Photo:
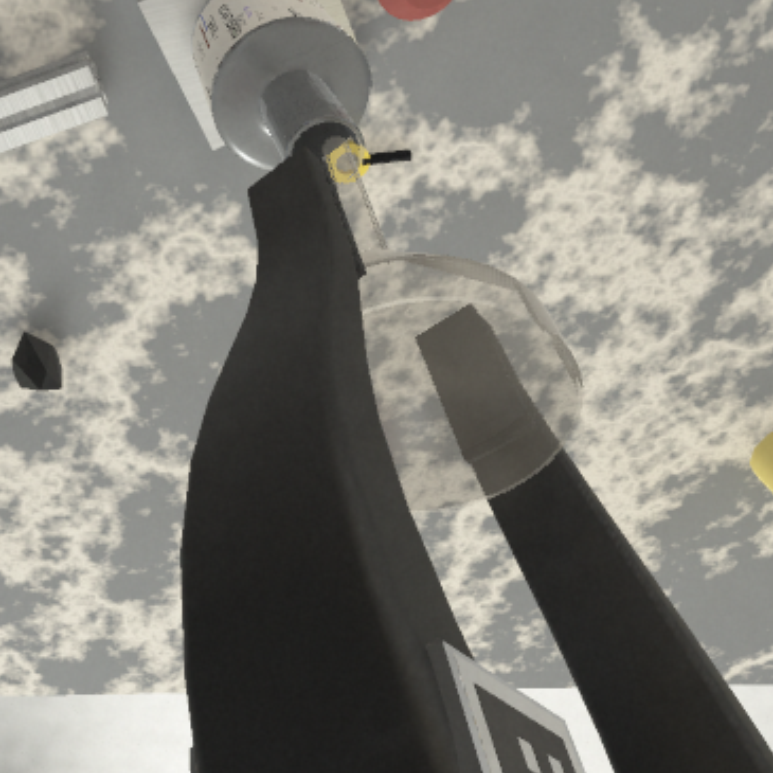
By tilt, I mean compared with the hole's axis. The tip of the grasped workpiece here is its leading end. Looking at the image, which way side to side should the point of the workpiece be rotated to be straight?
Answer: Left
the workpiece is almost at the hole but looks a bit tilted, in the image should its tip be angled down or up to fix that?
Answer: its tip should be angled down.
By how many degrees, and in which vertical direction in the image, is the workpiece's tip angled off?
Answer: 4° up
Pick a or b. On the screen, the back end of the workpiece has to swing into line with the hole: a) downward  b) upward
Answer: b
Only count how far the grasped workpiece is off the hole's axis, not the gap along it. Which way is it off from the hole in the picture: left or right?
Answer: Right
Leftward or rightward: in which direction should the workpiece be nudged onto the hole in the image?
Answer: Leftward
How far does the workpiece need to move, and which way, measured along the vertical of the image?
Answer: 2.3 mm toward the bottom
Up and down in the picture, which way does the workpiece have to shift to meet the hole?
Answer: Down
